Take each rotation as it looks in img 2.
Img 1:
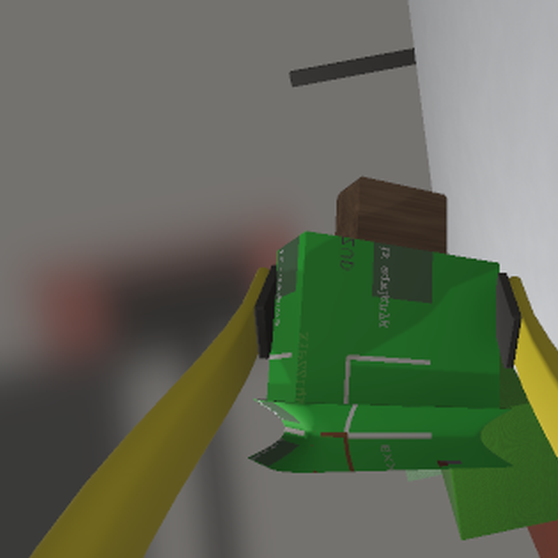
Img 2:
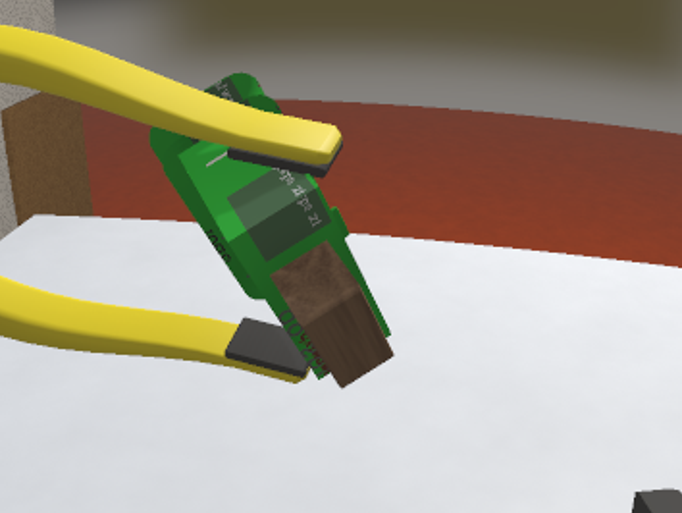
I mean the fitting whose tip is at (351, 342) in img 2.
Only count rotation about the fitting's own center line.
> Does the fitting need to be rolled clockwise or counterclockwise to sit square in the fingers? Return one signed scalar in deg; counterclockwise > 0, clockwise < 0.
-27
